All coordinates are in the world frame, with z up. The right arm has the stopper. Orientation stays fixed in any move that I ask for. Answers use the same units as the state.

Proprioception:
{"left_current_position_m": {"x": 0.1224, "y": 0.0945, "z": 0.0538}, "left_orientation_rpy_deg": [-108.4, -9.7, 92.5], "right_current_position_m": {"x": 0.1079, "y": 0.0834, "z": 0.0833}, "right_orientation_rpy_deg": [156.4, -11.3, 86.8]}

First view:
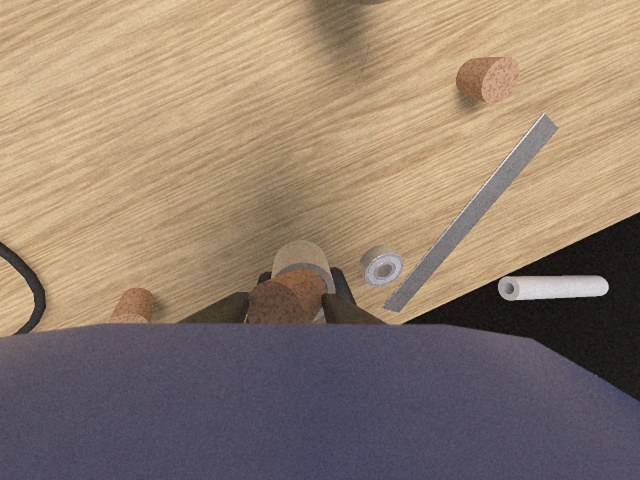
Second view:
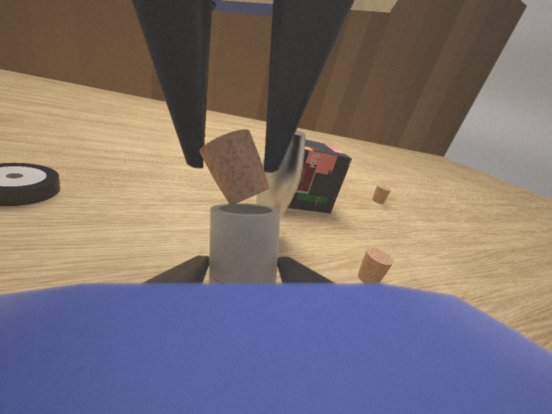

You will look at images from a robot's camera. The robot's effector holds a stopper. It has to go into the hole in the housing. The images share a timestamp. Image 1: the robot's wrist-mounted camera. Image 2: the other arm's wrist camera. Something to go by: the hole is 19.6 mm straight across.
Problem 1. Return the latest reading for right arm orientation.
[156.4, -11.3, 86.8]
